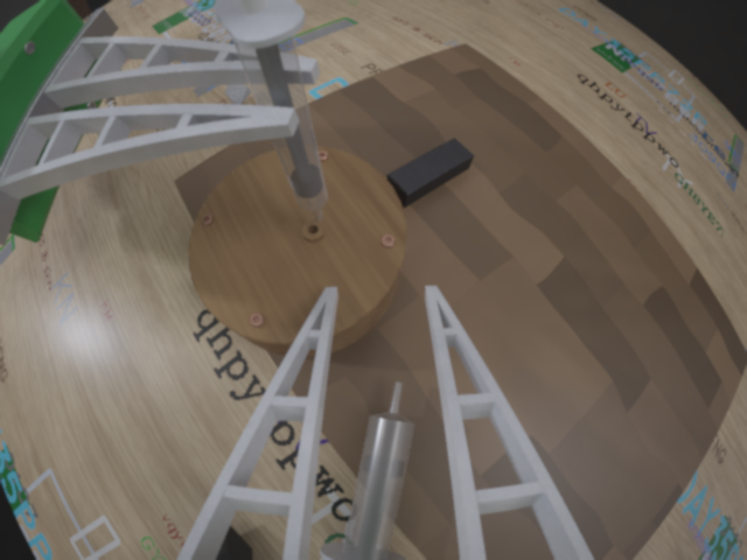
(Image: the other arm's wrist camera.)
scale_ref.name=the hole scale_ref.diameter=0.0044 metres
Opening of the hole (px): (313,229)
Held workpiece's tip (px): (318,217)
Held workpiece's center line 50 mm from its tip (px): (297,149)
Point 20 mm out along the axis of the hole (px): (305,203)
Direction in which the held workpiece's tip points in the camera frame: [-0.03, 0.20, 0.98]
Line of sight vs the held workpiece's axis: 24°

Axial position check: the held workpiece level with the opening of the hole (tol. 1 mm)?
No
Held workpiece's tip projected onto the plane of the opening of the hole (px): (320,223)
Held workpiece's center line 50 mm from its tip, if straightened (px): (299,130)

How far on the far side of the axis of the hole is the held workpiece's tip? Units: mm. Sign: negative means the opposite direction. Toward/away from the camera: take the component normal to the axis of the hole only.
1.9

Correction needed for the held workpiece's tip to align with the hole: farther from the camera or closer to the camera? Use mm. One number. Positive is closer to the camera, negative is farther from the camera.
1.9

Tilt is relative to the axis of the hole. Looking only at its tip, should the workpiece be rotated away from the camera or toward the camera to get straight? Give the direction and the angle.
Toward the camera, 8°

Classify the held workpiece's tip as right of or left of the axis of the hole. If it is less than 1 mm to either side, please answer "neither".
Right

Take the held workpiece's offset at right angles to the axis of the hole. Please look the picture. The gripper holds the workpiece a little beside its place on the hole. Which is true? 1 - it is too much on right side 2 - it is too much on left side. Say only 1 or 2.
1

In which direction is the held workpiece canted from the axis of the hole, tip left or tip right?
Right

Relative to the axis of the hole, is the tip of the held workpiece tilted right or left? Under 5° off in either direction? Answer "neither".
neither
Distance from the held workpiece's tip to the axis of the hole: 4.0 mm
